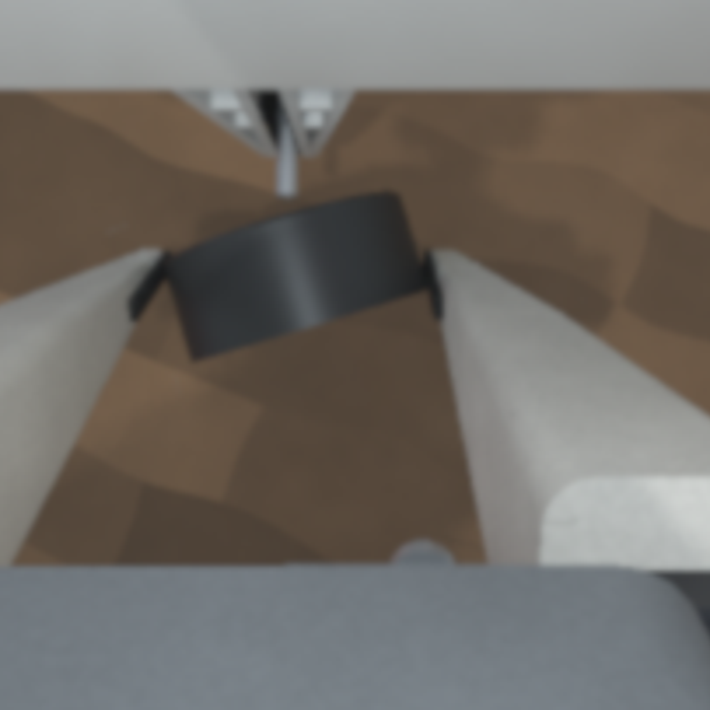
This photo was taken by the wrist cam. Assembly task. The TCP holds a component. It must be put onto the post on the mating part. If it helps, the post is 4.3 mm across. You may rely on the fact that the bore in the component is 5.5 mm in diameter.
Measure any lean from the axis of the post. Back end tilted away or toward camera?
away
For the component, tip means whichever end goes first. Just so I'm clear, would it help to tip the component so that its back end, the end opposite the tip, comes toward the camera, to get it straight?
Yes
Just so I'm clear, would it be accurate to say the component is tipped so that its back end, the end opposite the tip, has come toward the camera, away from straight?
No
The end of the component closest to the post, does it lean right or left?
It leans left.
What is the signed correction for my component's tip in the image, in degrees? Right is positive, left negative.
18°
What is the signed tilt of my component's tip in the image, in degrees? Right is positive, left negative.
-18°
